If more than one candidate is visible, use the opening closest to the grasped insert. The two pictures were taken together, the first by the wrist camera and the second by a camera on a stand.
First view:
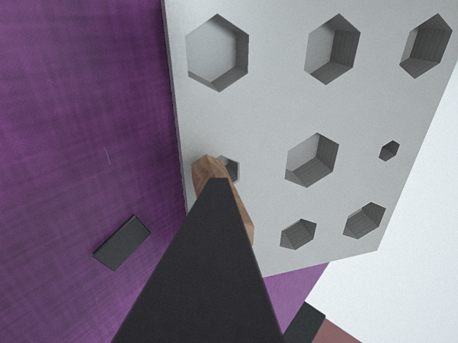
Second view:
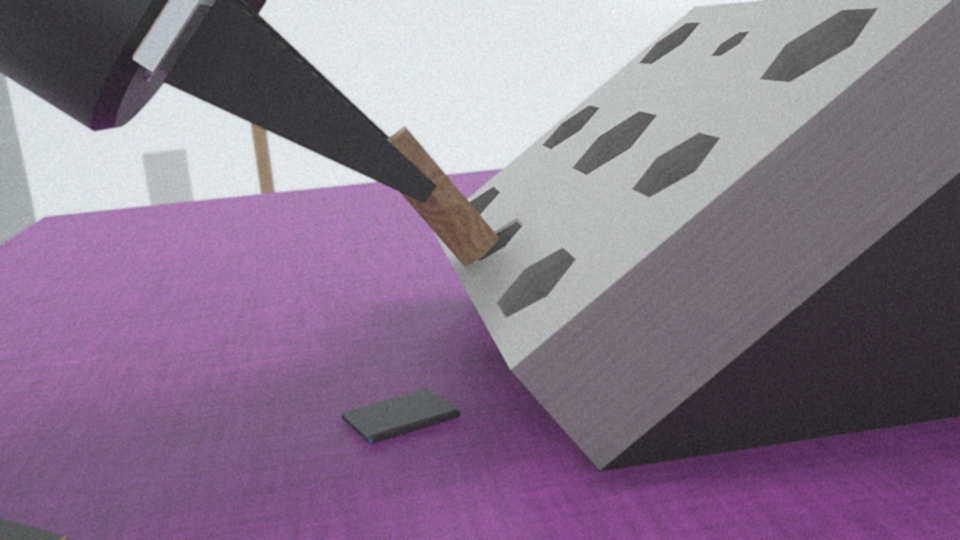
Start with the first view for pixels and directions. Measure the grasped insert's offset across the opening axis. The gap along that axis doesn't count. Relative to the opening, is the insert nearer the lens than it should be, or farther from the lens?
Nearer
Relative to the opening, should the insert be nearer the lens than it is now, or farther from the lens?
Farther
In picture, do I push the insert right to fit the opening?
Yes
